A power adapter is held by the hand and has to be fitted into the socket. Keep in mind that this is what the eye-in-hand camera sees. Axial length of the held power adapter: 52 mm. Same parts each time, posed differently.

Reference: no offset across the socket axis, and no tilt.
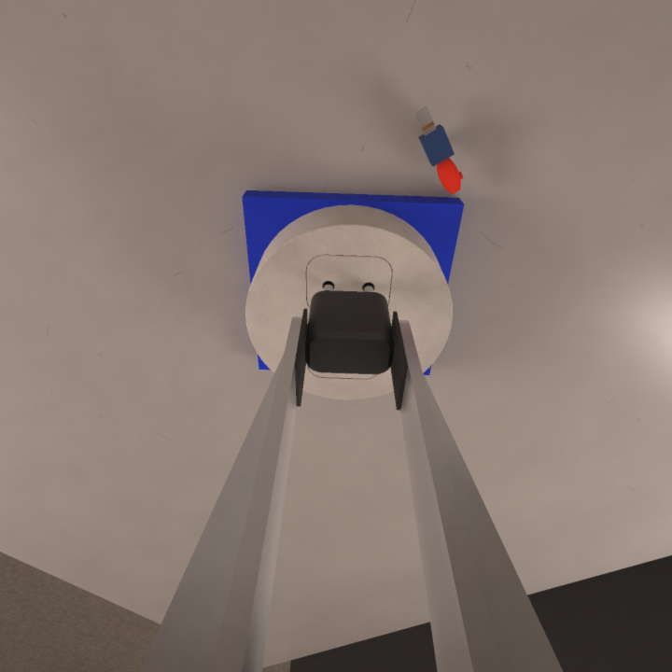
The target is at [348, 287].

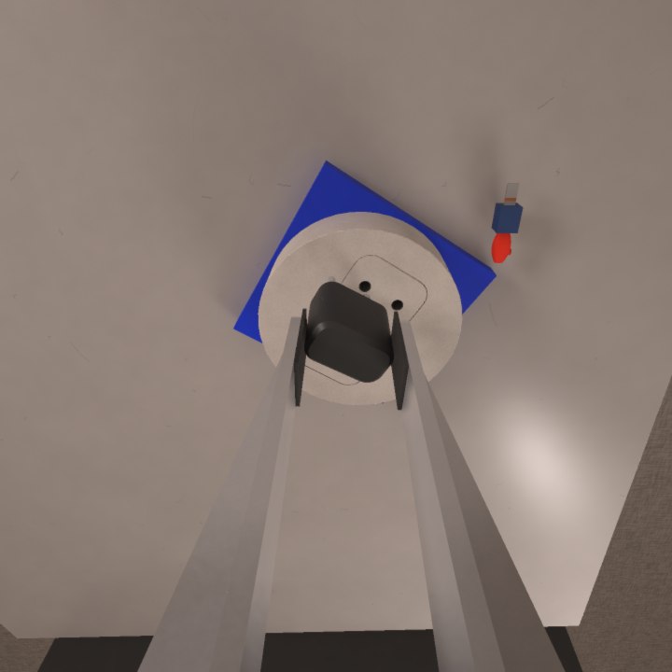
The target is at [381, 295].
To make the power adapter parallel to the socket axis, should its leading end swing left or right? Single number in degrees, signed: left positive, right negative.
-1
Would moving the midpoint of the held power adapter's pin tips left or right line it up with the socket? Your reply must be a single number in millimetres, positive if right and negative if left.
15.4
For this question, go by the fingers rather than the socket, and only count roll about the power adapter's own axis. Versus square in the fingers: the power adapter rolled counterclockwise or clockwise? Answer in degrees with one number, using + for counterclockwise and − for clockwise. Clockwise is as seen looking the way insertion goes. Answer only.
-28

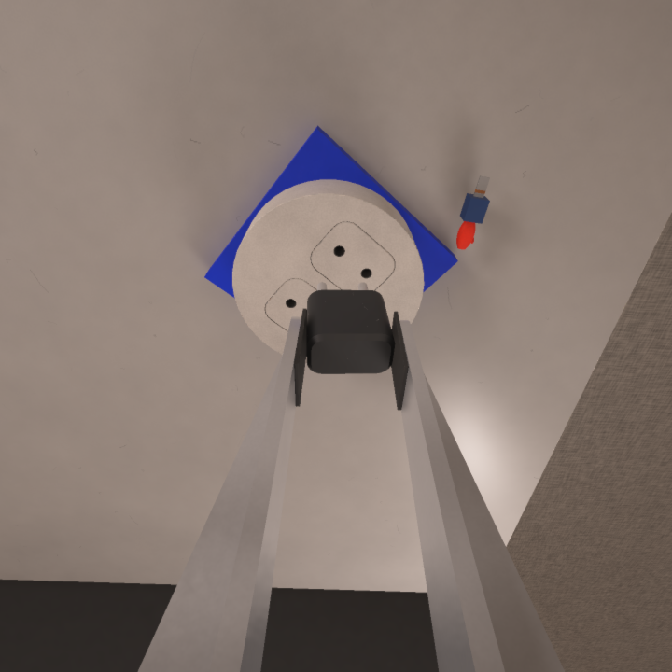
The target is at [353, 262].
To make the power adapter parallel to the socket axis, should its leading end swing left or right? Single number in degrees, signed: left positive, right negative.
-3
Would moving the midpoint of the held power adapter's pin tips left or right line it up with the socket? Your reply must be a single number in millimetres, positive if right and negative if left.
5.7
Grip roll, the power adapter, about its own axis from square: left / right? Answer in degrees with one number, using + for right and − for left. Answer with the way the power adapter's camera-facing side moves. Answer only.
0

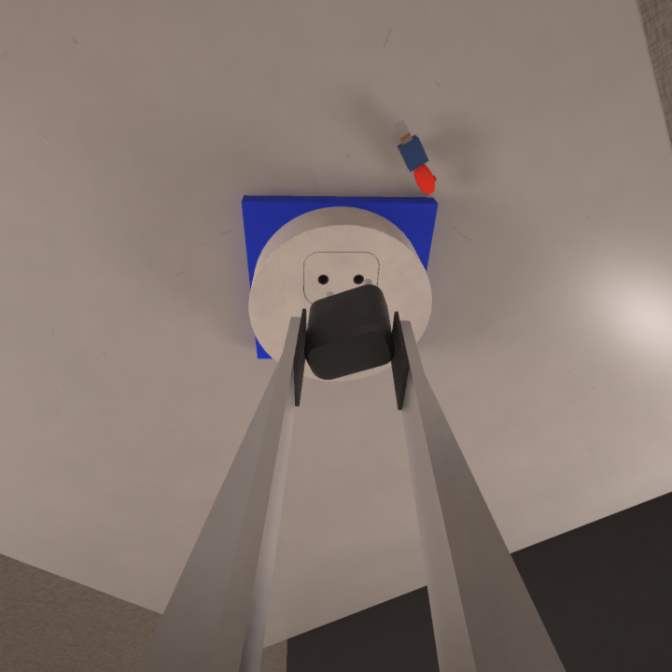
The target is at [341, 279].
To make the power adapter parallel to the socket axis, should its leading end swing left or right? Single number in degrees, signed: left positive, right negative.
4
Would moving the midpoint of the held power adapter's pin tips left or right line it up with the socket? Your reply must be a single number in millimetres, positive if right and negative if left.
-3.0
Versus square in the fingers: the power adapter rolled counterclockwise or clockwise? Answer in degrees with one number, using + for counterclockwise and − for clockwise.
22

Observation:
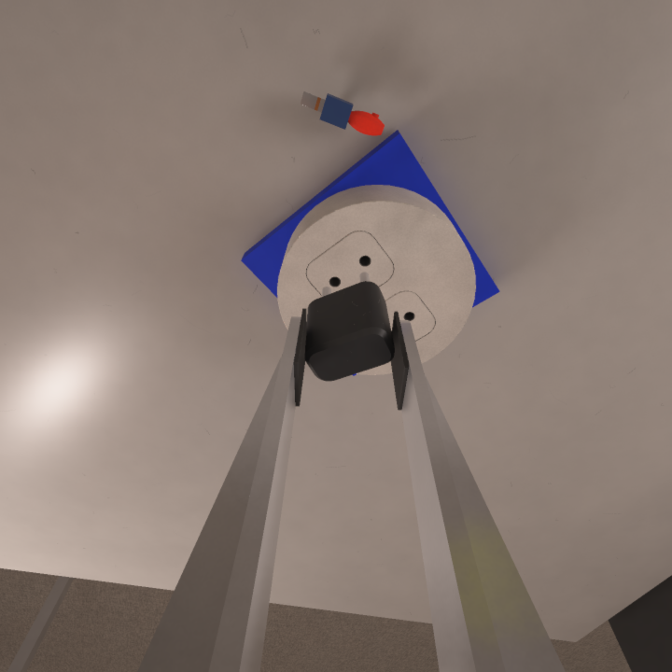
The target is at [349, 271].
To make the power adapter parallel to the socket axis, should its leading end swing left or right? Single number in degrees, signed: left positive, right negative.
-2
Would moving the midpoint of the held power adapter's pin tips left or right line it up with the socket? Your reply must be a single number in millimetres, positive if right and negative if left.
2.3
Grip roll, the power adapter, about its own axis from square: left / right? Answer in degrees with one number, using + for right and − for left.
-25

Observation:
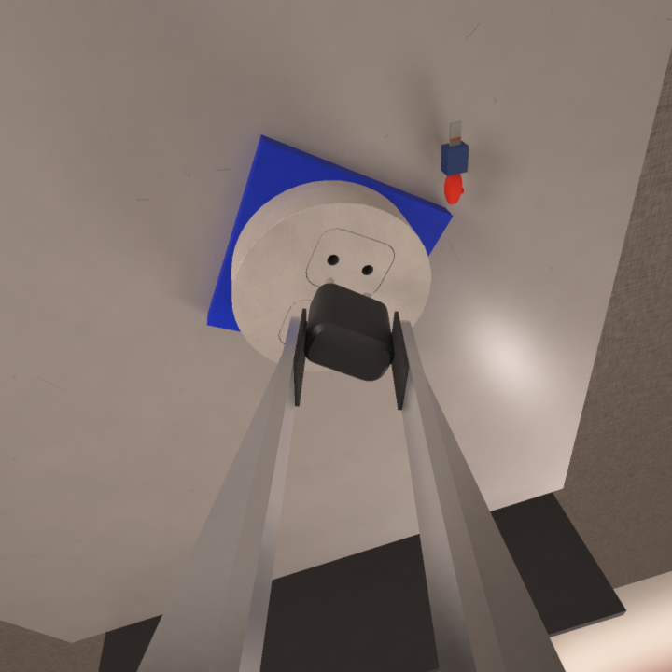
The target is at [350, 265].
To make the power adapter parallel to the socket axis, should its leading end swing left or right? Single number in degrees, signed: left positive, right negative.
9
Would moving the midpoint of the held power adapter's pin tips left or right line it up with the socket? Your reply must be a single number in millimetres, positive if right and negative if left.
5.1
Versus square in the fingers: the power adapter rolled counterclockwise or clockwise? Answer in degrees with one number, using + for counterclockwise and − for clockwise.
-22

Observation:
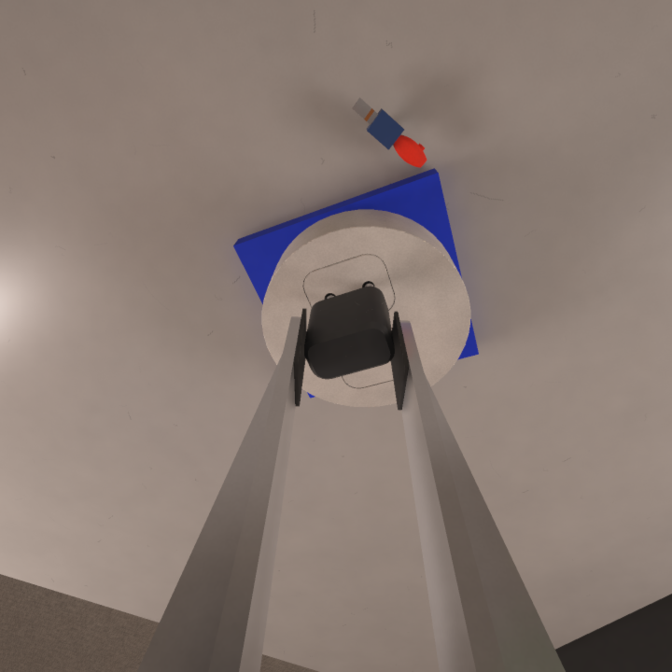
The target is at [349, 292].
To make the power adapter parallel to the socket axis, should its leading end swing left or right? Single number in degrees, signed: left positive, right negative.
0
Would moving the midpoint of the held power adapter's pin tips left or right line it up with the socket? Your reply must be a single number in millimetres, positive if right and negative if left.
-0.4
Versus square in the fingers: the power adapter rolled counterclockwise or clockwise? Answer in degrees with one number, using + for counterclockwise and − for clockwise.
22

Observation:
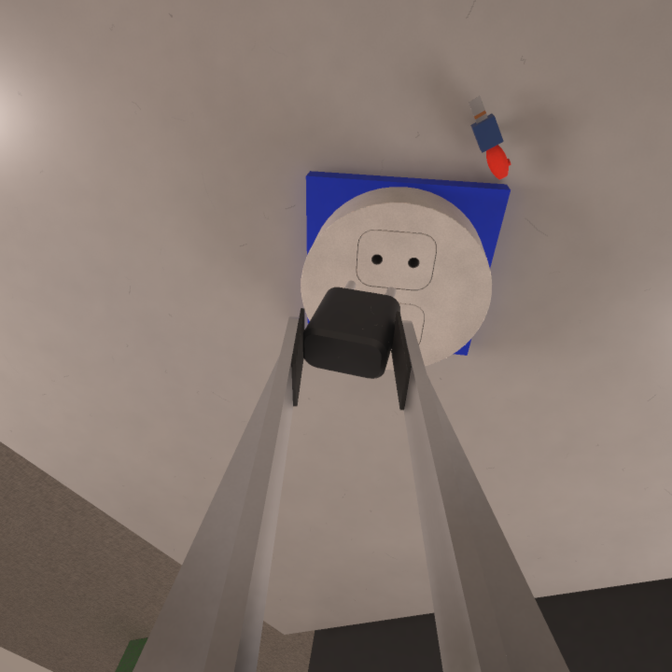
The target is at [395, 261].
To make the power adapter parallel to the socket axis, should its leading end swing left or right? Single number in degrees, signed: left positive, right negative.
7
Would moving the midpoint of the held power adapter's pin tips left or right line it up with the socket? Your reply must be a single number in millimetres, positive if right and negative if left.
9.9
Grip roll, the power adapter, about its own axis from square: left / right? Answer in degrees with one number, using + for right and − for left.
-1
